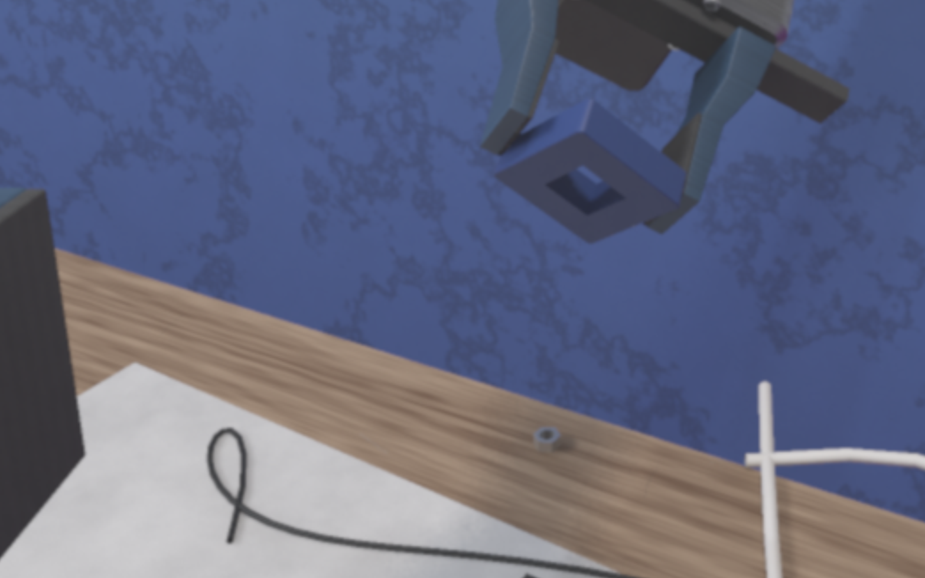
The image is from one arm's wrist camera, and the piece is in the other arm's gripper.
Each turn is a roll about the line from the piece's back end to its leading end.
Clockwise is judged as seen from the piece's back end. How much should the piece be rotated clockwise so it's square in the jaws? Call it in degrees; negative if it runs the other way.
16
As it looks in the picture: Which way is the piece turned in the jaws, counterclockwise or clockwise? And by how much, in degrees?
16 deg clockwise
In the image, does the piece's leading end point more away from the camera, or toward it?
Toward
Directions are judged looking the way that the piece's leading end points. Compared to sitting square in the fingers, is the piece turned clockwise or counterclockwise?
Counterclockwise
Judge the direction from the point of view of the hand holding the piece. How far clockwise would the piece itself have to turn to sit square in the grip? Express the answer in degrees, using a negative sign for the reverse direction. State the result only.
16
